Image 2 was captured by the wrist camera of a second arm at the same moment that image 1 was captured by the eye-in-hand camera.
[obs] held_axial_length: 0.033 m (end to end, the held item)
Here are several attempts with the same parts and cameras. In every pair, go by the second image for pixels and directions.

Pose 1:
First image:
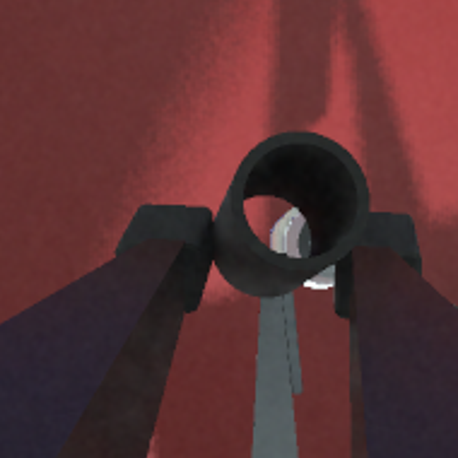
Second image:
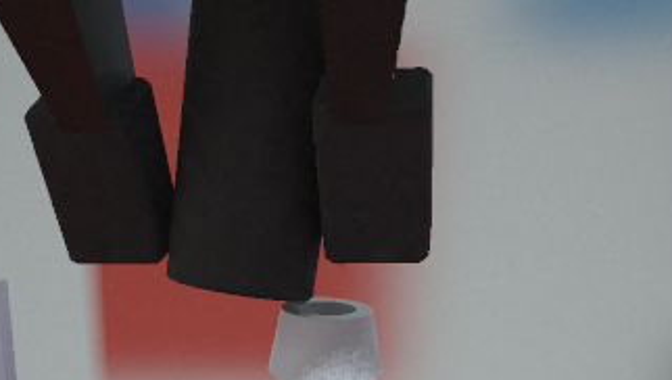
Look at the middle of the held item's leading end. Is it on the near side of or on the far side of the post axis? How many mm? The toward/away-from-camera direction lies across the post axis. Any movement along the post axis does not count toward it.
far side, 1.7 mm
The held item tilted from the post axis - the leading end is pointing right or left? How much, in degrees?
left, 7°
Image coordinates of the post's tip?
(327, 308)
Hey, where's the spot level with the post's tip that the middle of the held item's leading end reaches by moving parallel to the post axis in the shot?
(240, 302)

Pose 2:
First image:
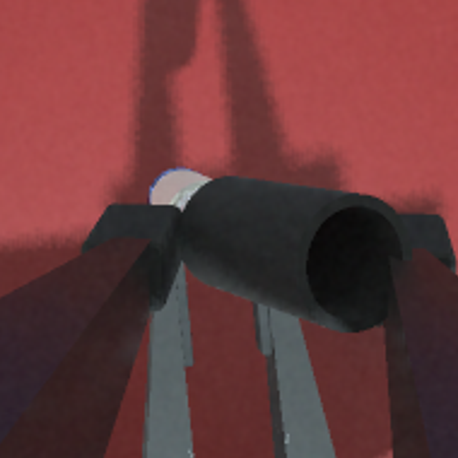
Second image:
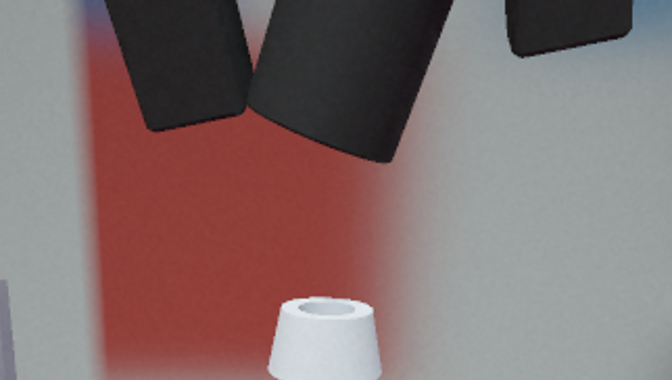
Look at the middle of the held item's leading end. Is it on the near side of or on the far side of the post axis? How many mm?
far side, 2.7 mm
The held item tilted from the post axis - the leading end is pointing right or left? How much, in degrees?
left, 18°
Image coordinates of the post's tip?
(327, 308)
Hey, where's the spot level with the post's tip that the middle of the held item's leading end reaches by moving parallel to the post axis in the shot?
(314, 301)

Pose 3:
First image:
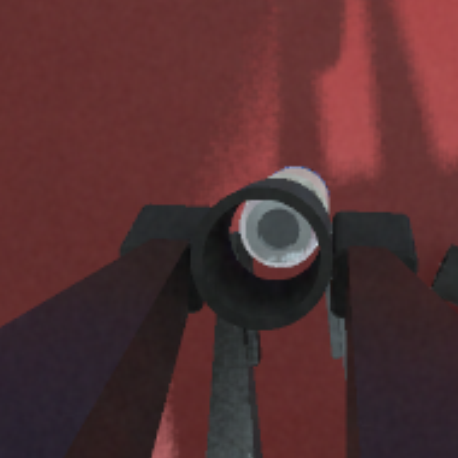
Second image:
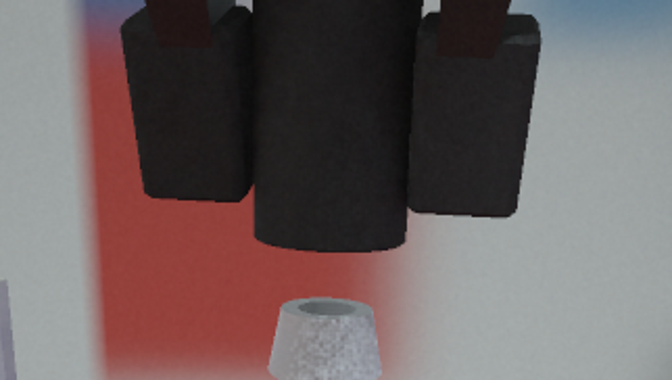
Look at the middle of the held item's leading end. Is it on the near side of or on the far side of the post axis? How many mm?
0.0 mm
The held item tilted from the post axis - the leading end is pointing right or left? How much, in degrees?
0°
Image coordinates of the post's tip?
(327, 308)
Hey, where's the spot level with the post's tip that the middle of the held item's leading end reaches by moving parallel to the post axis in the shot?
(327, 308)

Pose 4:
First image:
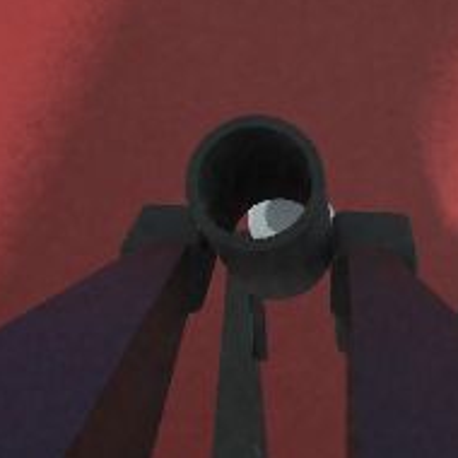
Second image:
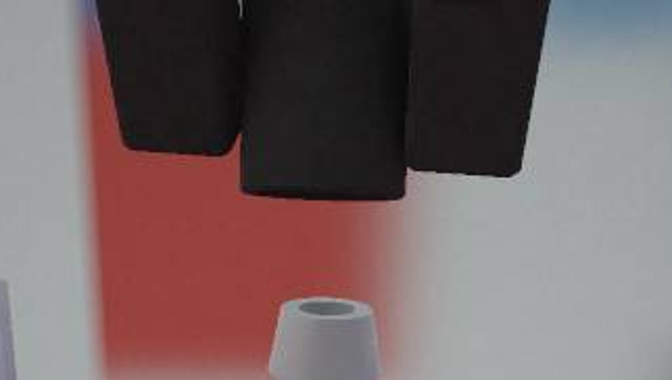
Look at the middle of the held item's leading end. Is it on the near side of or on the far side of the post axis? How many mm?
near side, 4.9 mm
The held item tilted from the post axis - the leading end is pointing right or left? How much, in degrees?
0°
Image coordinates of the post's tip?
(327, 308)
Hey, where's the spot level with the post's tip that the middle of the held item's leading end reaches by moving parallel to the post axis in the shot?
(319, 319)

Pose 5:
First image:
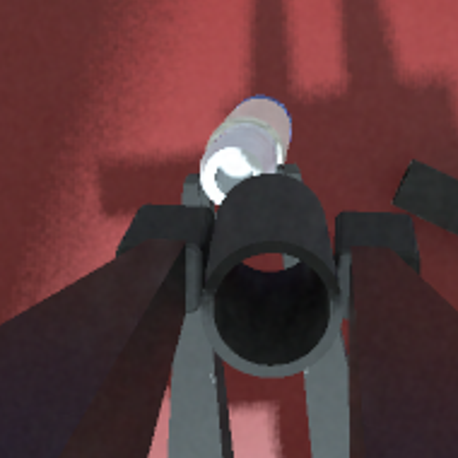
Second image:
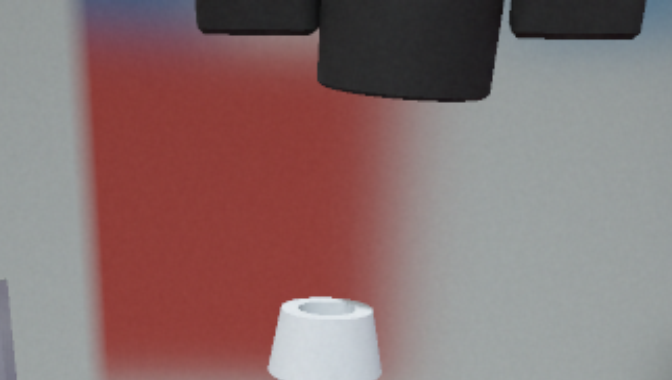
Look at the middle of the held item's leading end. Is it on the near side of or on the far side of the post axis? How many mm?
near side, 4.4 mm
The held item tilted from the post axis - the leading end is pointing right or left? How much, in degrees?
left, 2°
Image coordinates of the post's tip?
(327, 308)
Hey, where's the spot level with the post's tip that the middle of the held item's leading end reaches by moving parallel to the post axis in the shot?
(387, 321)
